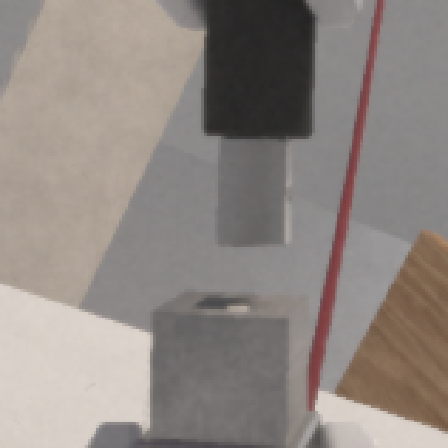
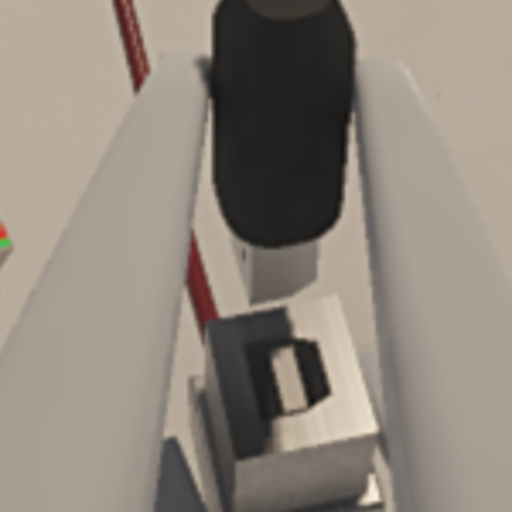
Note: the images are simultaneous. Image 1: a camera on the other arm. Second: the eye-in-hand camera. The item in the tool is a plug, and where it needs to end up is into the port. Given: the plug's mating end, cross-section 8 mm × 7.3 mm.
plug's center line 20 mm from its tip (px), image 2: (279, 140)
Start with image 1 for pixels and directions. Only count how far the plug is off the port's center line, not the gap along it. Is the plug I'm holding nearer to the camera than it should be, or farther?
It's farther than it should be.
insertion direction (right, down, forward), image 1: [-0.02, 1.00, 0.07]
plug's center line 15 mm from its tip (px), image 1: (258, 110)
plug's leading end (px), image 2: (274, 265)
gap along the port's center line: 5.4 mm
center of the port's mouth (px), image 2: (288, 374)
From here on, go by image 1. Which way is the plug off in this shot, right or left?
It's off to the right.
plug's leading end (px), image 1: (254, 244)
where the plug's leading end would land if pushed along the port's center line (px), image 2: (272, 294)
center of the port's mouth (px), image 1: (234, 303)
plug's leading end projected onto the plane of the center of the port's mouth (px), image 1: (253, 292)
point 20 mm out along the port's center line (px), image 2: (296, 262)
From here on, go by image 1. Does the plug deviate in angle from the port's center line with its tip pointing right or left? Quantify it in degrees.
0.5 degrees left
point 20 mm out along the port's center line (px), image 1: (237, 113)
